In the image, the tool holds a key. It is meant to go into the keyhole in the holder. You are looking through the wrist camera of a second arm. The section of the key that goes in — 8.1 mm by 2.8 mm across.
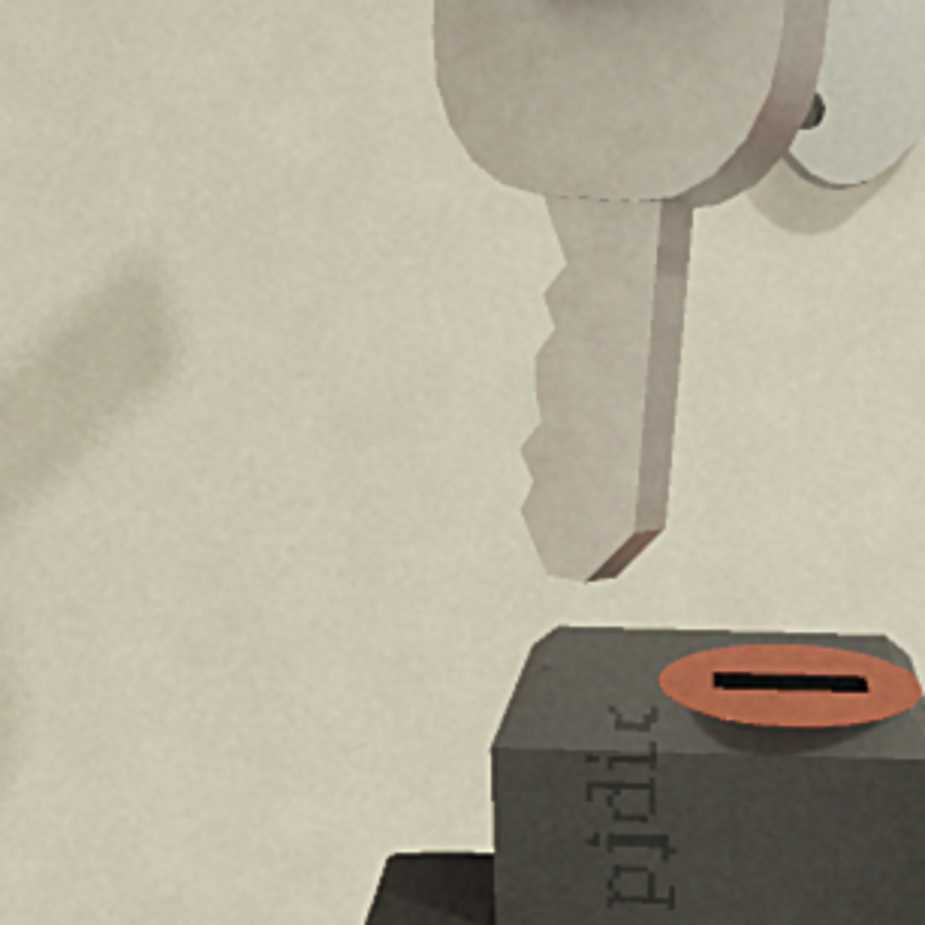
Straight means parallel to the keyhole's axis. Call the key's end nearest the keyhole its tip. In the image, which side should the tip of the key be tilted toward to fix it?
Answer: Right
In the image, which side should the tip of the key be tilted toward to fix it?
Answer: Right
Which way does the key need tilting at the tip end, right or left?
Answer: Right
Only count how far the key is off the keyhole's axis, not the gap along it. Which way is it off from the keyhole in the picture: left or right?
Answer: Left
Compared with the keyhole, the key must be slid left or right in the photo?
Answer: Right
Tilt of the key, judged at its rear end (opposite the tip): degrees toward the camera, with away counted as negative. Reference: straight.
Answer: -4.7°
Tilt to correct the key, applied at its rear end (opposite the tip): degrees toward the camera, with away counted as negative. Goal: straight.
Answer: 4.7°
